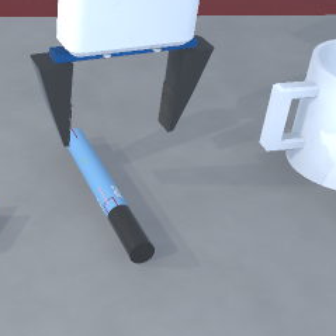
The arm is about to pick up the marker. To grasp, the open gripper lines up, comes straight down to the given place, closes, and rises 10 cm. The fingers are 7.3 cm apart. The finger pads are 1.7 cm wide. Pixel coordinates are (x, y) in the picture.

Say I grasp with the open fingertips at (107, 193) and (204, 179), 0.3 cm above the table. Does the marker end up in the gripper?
No
